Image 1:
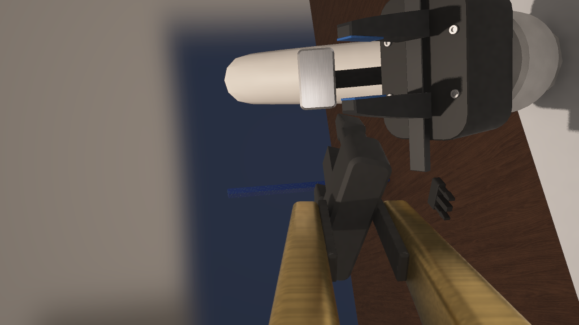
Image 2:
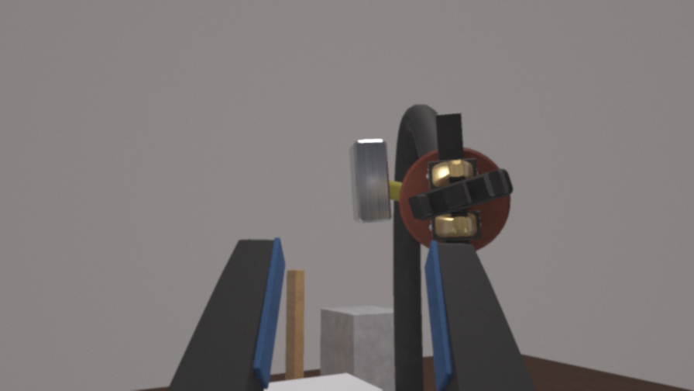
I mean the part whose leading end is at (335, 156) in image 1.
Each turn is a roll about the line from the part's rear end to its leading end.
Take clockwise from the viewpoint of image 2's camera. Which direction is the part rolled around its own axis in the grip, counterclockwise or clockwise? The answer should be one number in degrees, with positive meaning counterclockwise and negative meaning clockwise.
14
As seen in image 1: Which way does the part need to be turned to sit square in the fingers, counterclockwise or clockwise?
counterclockwise
